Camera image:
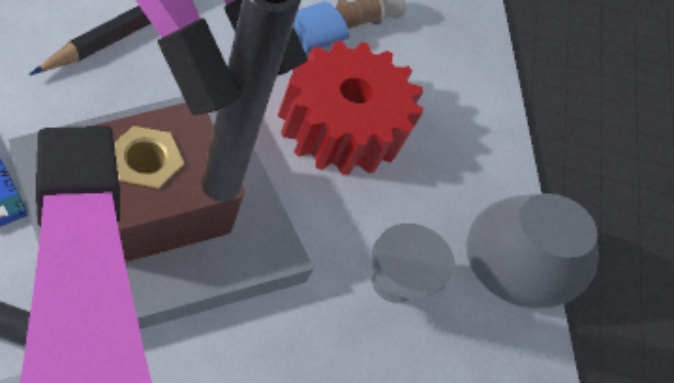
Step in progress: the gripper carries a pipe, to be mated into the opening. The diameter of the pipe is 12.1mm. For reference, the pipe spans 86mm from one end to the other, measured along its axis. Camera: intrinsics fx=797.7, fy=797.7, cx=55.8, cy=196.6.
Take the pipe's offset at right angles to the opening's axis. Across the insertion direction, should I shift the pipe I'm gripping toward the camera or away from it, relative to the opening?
I should shift it away from the camera.
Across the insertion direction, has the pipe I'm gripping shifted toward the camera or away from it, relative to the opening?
It has shifted toward the camera.
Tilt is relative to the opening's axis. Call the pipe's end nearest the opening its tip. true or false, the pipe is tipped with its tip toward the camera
false
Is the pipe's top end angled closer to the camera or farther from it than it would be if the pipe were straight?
It's angled closer to the camera.
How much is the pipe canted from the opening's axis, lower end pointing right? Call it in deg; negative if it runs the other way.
1
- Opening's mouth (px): (145, 155)
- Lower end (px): (220, 184)
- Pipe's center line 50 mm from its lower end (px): (247, 88)
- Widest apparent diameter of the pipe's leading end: 40 px
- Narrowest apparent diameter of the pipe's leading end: 34 px
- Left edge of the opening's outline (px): (126, 152)
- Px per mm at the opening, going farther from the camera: 2.4
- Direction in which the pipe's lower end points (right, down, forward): [0.05, 0.47, 0.88]
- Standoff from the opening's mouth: 0.018 m
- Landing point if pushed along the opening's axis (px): (212, 212)
